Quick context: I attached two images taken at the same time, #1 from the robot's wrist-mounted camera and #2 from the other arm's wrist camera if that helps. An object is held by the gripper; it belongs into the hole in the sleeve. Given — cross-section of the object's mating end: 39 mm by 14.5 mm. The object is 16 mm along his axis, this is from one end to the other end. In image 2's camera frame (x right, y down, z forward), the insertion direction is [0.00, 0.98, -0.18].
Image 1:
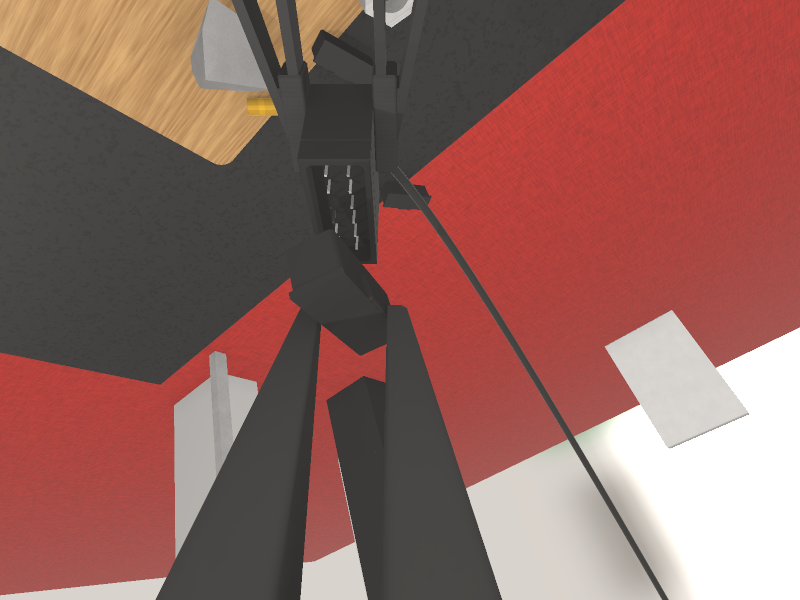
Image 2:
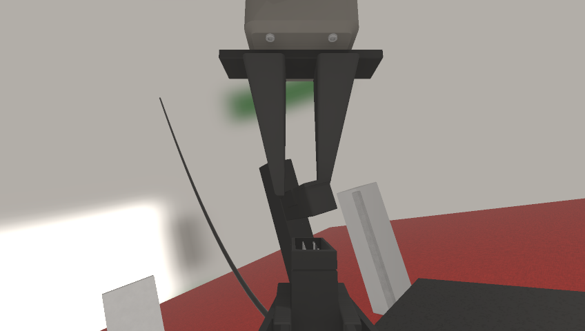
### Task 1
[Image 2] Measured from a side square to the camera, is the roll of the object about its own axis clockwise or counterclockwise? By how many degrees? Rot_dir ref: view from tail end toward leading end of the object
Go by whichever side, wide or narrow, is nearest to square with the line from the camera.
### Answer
Counterclockwise, 25 degrees
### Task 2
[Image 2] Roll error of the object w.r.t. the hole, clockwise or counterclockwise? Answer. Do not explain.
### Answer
Counterclockwise
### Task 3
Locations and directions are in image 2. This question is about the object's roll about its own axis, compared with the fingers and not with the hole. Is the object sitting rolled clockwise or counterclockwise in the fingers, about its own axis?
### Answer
Counterclockwise
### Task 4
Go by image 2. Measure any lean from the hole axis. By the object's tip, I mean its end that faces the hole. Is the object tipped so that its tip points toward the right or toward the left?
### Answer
Its tip points toward the right.
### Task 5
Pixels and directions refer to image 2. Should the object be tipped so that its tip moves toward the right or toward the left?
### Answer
Its tip should move toward the left.
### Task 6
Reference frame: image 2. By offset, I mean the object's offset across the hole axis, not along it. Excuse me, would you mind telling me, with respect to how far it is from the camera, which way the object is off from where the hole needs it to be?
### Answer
Too far from the camera
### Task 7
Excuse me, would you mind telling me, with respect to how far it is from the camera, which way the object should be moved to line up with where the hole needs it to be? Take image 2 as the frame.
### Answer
Nearer the camera
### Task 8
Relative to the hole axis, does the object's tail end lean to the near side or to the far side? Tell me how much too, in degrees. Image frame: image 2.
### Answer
Near side, 1 degree
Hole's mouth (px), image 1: (342, 219)
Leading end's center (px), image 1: (341, 275)
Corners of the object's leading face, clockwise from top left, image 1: (282, 251), (331, 226), (388, 294), (348, 313)
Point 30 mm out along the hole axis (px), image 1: (334, 305)
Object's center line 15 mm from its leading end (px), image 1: (352, 317)
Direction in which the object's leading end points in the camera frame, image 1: [-0.28, -0.80, 0.54]
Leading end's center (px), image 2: (309, 215)
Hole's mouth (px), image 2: (310, 242)
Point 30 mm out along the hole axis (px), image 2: (309, 182)
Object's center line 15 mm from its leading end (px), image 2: (301, 189)
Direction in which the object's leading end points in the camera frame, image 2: [0.28, 0.95, -0.17]
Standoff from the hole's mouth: 13.1 mm
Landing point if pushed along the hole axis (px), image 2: (309, 240)
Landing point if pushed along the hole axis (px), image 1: (344, 240)
